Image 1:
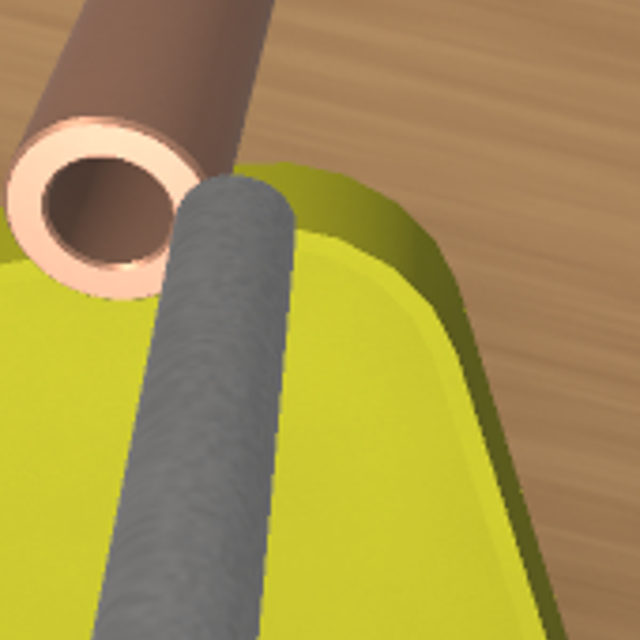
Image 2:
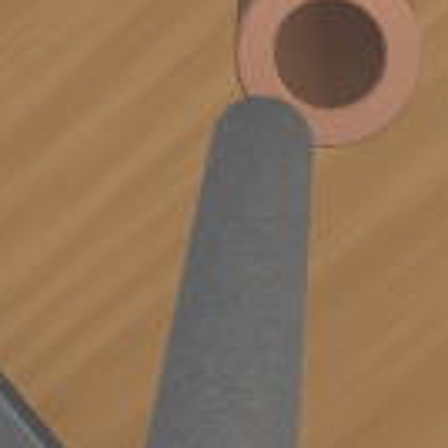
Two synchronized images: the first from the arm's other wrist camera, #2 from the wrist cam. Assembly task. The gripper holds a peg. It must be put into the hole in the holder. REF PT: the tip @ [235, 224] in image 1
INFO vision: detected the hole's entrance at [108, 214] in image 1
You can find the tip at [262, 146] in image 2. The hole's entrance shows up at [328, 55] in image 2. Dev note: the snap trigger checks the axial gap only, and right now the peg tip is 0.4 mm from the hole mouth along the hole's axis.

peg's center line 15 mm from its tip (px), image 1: [212, 386]
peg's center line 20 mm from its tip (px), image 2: [244, 283]
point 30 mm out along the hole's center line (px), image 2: [347, 241]
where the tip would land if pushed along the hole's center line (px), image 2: [262, 144]
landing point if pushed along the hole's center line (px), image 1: [236, 221]

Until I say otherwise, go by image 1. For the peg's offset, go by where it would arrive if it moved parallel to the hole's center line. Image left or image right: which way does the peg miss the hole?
Image right

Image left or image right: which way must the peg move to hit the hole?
Image left

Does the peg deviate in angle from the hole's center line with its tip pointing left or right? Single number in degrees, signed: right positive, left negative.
-3.0

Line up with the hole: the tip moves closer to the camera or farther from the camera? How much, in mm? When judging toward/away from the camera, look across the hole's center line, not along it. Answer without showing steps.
2 mm farther

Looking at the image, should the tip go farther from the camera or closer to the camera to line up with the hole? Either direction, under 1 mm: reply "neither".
farther

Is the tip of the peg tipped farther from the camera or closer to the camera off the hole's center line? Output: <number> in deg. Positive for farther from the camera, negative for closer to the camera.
-0.6

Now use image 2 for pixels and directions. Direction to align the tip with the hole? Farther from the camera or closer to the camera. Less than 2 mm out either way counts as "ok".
closer

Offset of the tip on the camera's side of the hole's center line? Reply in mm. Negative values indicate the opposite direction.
-7
